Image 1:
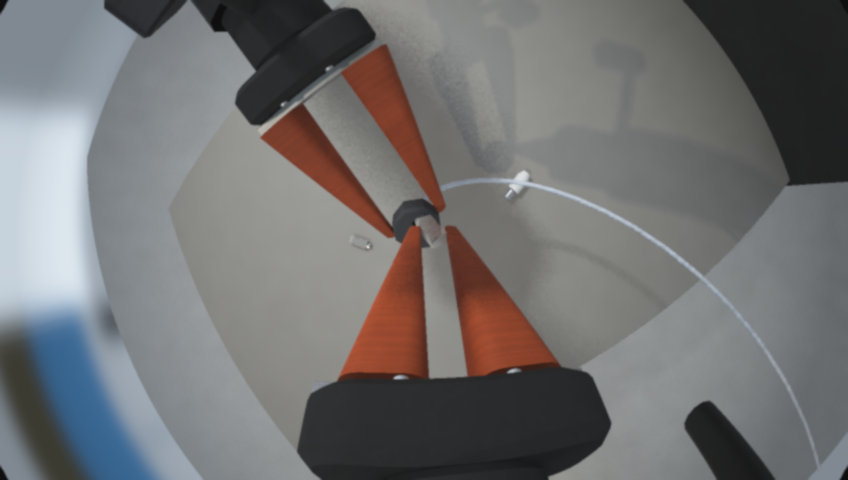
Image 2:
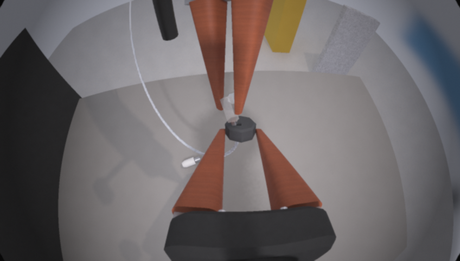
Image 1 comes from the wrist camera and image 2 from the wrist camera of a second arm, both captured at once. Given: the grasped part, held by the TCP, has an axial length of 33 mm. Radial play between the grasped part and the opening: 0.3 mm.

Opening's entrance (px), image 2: [238, 124]
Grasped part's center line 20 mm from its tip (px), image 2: [229, 108]
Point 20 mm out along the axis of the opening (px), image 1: [417, 238]
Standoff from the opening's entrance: 1.1 mm
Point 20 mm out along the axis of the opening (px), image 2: [239, 108]
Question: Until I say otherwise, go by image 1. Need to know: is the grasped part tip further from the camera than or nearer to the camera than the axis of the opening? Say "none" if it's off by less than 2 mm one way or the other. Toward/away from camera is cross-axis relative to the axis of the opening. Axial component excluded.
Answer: Nearer
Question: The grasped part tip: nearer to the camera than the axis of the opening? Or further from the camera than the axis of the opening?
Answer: Nearer
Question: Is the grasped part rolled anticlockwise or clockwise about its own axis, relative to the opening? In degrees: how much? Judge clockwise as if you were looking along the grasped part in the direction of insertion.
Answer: Unclear from this view: somewhere between 41° clockwise and 4° clockwise. I'd look again from closer, or from another side.
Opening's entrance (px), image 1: [417, 223]
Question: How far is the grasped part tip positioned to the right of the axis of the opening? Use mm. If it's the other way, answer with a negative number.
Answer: 2.5
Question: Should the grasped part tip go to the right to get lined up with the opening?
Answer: No
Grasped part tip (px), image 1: [420, 218]
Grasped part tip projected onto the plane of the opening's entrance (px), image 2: [234, 125]
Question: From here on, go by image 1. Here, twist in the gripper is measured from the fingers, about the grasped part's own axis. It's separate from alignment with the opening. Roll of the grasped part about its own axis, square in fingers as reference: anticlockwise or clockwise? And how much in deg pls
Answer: Hard to tell from this view: probably between 16° clockwise and 20° anticlockwise. A closer look or another angle would help.
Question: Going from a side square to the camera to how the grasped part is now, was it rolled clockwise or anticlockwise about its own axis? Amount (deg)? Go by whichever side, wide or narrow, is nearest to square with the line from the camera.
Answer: Unclear from this view: somewhere between 44° clockwise and 8° clockwise. A closer look or another angle would help.
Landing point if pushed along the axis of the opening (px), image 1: [420, 217]
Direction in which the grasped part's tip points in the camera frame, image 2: [0.31, 0.87, 0.38]
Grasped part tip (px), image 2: [234, 124]
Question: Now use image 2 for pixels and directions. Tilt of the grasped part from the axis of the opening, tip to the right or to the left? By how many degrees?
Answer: Right, 18°
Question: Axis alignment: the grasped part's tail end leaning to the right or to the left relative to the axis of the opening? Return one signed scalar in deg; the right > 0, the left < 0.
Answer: -18
